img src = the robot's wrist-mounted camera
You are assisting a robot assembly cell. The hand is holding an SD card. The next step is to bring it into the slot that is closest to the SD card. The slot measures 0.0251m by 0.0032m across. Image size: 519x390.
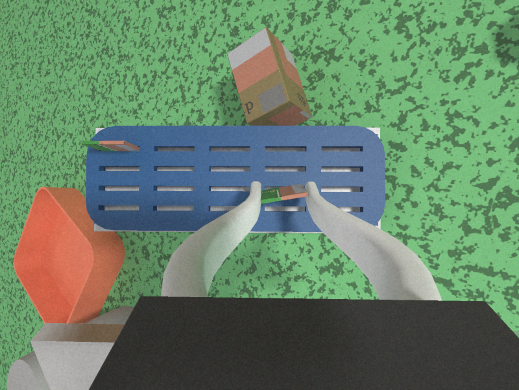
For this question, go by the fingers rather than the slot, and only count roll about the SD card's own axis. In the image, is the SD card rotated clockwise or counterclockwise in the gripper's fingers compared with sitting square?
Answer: counterclockwise
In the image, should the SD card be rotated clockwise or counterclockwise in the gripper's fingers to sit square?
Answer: clockwise
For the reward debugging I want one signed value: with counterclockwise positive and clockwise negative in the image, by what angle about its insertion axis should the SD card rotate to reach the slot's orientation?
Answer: -9.9°
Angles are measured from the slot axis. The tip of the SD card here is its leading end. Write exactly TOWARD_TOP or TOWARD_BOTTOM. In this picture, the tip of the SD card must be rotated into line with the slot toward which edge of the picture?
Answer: TOWARD_BOTTOM
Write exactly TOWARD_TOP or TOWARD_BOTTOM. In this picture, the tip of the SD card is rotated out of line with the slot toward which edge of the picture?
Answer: TOWARD_TOP
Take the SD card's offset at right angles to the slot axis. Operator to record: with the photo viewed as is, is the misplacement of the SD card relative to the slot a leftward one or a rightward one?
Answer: Leftward
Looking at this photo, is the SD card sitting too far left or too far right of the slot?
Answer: It's sitting too far left.
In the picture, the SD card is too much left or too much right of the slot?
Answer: Too much left
